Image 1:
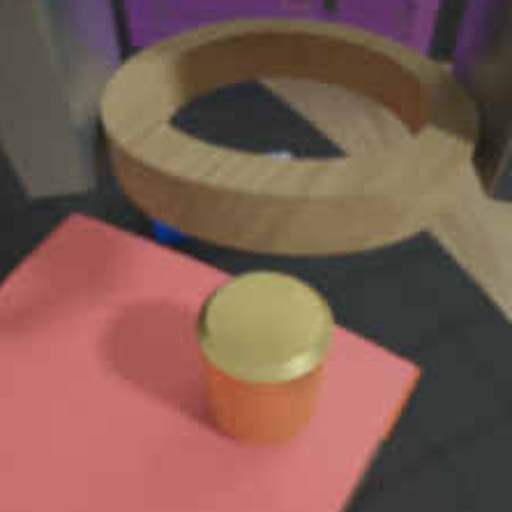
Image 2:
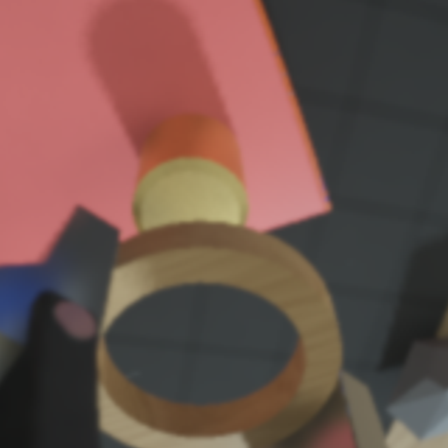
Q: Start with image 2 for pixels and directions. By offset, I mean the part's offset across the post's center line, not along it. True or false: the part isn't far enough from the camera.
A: False
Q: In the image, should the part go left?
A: Yes
